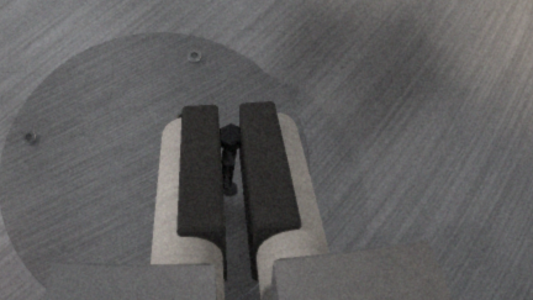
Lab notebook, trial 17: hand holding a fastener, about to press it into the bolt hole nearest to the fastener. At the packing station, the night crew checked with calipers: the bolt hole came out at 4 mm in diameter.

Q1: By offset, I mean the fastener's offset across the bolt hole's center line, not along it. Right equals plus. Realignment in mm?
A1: 1.0 mm

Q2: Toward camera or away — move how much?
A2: 1.7 mm away from the camera.

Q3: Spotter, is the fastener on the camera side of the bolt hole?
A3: Yes

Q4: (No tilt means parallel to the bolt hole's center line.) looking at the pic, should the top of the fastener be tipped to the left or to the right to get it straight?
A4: left

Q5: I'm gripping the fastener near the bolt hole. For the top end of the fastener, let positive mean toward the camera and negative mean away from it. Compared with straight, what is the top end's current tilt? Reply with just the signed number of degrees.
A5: -7

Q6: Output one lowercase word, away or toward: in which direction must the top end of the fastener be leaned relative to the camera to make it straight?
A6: toward

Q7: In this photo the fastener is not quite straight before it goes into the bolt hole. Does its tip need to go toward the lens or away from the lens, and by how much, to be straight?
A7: Away from the lens, 7°
